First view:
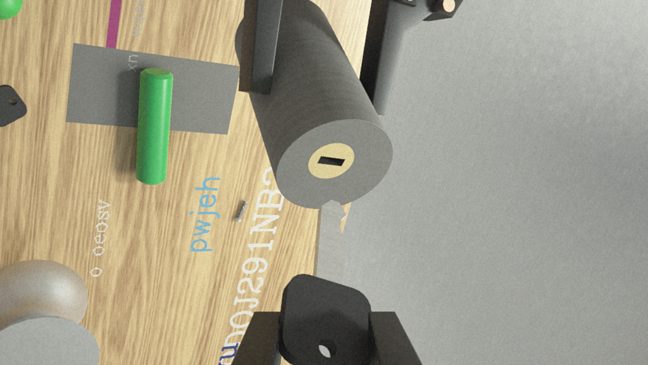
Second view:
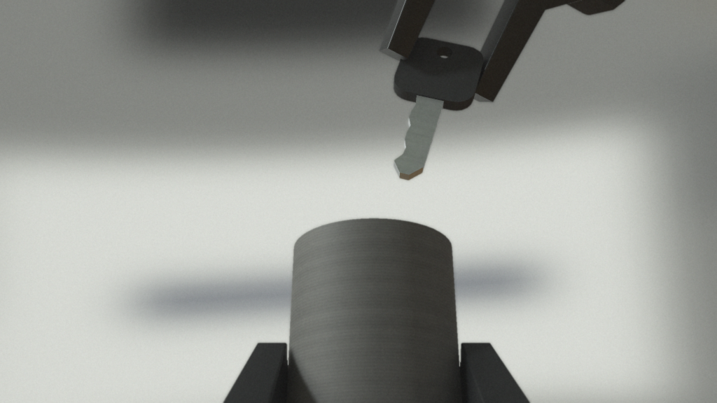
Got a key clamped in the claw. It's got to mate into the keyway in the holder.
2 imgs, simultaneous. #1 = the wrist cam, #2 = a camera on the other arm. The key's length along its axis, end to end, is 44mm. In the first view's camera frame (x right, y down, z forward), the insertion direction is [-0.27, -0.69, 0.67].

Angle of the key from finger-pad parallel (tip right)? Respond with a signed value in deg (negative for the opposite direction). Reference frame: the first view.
4

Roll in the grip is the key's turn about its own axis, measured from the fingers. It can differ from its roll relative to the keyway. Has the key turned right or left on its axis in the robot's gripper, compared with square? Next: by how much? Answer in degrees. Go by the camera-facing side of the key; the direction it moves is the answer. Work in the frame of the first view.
right, 24°

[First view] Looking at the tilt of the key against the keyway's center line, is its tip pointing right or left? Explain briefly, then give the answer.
Tip at x=333, y=203
30 mm back along its center line: x=327, y=308
If it were straight, that would be at x=371, y=302
The difference has a component of 43.4 px left
At about 4.57 px/mm, that's 43.4 / 4.57 = 9.5 mm
Its tail end leans asin(9.5 / 30) = 18° that way, so its tip points right
=> right

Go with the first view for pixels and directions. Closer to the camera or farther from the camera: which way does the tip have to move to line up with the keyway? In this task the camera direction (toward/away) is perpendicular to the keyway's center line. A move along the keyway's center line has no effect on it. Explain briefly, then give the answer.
The first view: tip at x=333, y=203, keyway at x=331, y=161
The second view: tip at x=404, y=176, keyway at x=383, y=247
Let g be the gap along the axis, d the offset away from the first view's camera, and s the offset to the right in the first view
s ≈ -3.6 mm
In the first view it looks 10.1 mm out along the axis: 0.73 g + 0.68 d + 0.01 s = 10.1
In the second view it looks 15.7 mm out along the axis: 0.93 g - 0.29 d + 0.25 s = 15.7
Solving: g = 16.9 mm, d = -3.2 mm
=> farther

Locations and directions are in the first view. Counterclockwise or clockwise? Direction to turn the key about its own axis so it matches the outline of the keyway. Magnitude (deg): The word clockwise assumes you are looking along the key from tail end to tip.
counterclockwise, 1°
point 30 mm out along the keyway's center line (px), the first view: x=365, y=245
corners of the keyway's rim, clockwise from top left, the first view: x=320, y=155, x=345, y=159, x=341, y=166, x=317, y=163
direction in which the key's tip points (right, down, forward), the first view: [0.05, -0.73, 0.68]
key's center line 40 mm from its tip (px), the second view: x=443, y=57
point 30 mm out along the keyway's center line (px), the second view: x=381, y=127
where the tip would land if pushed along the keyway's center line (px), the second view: x=406, y=246
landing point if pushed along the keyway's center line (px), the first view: x=315, y=158
